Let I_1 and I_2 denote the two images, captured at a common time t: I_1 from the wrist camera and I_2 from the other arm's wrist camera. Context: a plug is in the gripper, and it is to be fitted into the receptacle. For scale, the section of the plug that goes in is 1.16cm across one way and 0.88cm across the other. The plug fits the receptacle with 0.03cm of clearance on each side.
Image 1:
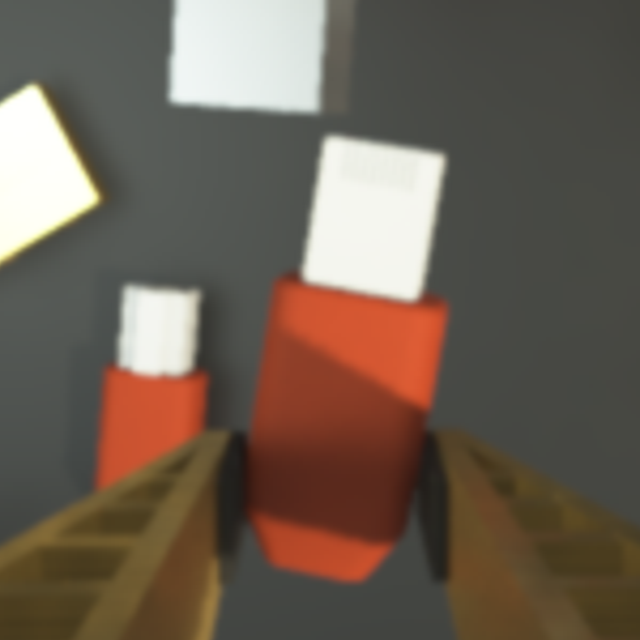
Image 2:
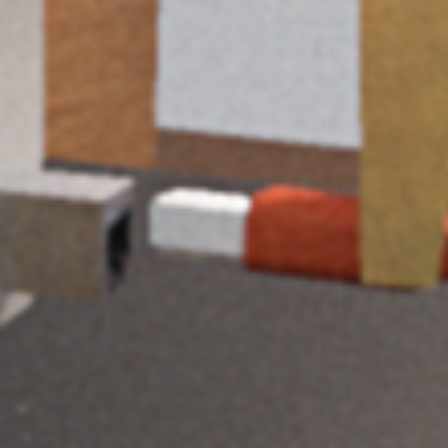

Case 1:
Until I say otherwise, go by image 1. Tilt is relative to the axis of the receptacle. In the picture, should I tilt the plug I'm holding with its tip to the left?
Yes
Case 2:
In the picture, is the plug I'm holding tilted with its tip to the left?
No
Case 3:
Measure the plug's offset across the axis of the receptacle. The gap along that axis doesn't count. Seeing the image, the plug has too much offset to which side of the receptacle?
The right
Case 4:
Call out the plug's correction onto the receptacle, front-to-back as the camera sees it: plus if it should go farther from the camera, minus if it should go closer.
+4 mm
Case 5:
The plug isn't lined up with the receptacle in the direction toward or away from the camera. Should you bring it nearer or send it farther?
Farther
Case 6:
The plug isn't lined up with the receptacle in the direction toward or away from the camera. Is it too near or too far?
Too near
